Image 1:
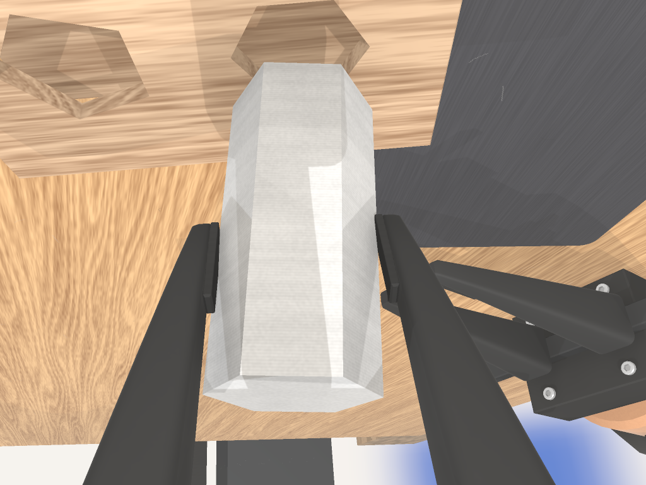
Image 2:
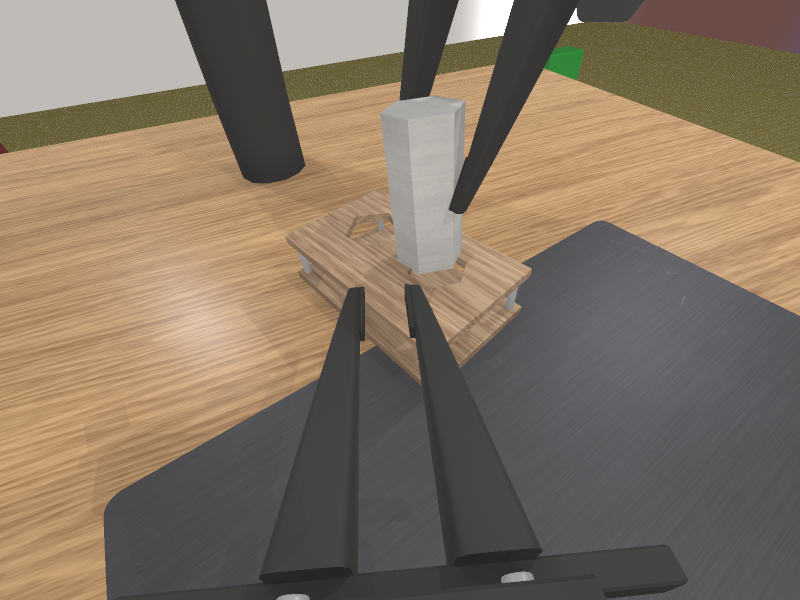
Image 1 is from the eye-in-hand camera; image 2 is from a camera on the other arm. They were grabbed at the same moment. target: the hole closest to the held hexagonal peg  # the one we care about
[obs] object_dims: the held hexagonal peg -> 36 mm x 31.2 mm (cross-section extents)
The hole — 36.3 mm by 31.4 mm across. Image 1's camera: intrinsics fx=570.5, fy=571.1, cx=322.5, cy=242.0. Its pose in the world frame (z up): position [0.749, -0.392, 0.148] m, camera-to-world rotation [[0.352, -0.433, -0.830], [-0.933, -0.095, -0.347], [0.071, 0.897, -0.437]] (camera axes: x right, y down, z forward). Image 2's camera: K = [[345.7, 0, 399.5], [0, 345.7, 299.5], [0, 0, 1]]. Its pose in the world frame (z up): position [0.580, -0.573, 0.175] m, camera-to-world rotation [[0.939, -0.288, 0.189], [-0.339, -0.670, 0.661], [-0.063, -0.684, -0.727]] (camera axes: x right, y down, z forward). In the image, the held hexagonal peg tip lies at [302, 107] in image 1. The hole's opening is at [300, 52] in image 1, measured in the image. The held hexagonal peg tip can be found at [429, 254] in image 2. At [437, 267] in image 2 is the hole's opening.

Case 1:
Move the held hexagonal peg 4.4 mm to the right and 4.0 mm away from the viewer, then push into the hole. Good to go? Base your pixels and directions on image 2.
Not yet. Tilt the held hexagonal peg's back end 2 degrees to the right and 4 degrees toward the viewer, pivoting on its tip. Turn it 4 degrees anticlockwise, as seen from its back end. Then make that move, and guide it straight in.
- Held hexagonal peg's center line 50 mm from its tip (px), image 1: [296, 286]
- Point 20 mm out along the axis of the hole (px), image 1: [304, 114]
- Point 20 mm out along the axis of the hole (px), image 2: [437, 240]
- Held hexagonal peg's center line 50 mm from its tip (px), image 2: [425, 164]
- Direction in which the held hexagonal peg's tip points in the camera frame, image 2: [0.09, 0.74, 0.67]
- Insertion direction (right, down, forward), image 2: [0.06, 0.68, 0.73]
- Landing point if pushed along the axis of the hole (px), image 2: [429, 272]
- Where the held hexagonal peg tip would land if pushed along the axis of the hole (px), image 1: [300, 68]
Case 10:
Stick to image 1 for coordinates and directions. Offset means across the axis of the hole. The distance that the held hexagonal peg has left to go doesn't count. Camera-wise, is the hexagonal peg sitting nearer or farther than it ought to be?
farther
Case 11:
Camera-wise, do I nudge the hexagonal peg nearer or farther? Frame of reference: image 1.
nearer
